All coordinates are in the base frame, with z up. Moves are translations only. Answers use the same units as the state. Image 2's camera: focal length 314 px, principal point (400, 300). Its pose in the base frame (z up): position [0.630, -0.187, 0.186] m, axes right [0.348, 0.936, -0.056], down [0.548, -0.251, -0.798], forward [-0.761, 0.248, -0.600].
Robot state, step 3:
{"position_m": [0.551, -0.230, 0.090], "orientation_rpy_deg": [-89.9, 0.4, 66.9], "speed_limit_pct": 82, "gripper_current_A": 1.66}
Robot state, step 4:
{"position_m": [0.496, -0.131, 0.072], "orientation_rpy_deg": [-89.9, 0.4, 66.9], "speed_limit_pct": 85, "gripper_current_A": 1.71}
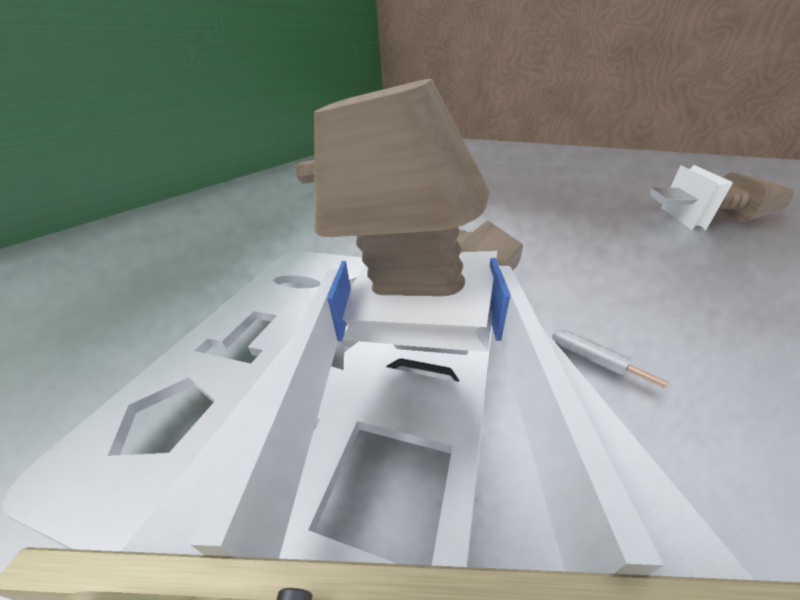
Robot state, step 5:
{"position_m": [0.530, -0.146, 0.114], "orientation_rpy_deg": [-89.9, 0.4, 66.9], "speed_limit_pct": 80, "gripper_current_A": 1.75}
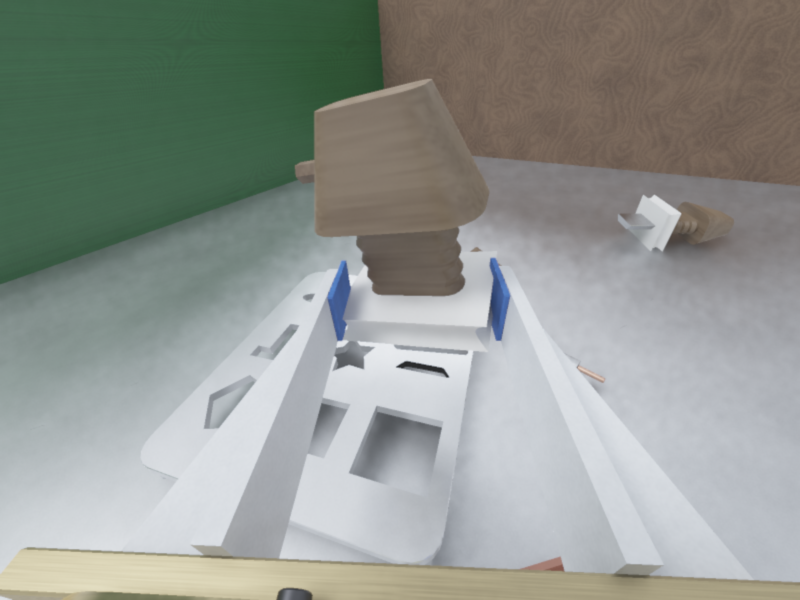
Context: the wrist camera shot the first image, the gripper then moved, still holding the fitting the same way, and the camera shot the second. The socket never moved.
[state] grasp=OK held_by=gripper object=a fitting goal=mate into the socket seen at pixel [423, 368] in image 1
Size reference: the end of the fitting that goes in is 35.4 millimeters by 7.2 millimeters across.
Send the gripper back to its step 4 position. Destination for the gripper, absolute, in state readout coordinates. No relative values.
[0.496, -0.131, 0.072]
